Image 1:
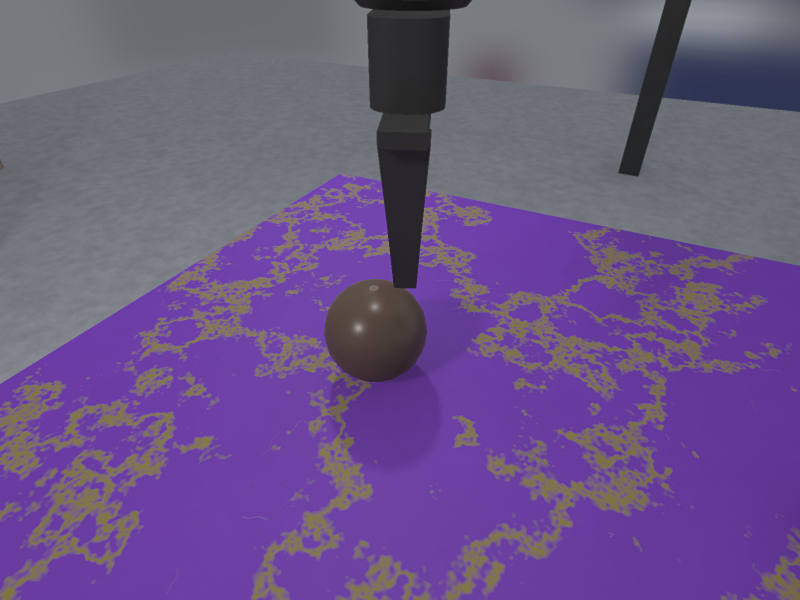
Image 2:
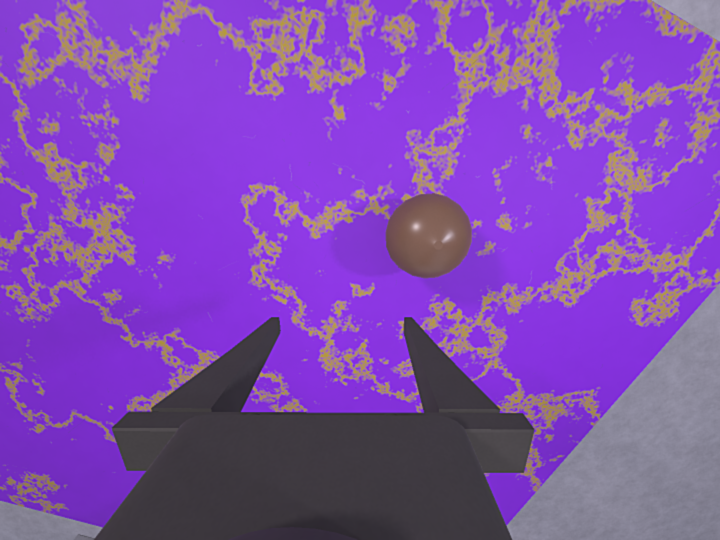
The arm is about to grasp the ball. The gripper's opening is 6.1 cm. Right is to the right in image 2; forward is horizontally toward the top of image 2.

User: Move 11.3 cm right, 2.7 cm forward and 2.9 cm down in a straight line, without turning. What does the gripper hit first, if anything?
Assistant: Nothing
